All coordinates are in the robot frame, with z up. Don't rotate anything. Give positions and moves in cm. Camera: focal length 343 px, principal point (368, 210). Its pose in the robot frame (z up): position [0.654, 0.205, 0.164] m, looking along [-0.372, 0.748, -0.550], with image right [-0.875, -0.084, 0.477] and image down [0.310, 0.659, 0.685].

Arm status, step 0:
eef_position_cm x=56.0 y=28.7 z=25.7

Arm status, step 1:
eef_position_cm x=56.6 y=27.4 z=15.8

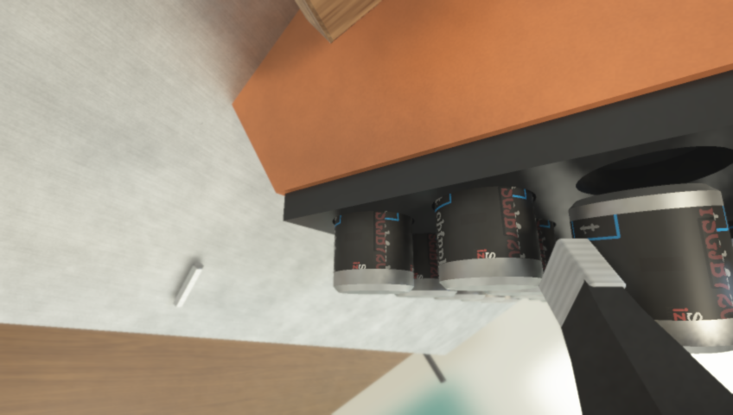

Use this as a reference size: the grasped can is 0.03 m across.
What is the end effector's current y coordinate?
27.4
